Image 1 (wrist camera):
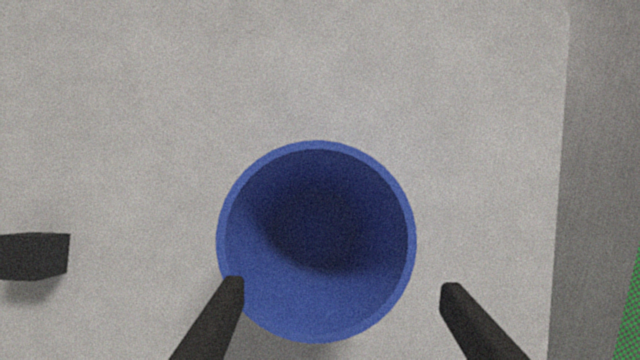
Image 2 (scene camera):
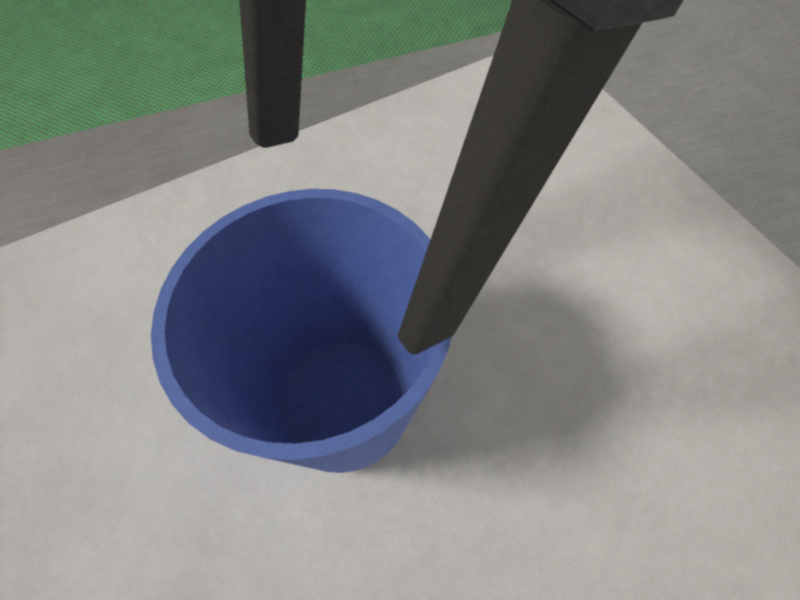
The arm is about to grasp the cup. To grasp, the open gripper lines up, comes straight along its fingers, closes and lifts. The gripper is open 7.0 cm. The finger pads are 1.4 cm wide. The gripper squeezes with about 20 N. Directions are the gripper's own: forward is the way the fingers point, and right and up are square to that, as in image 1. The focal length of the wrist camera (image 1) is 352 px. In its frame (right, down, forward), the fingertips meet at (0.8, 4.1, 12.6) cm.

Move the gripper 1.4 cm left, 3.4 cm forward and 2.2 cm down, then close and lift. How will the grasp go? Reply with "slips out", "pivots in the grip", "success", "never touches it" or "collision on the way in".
slips out
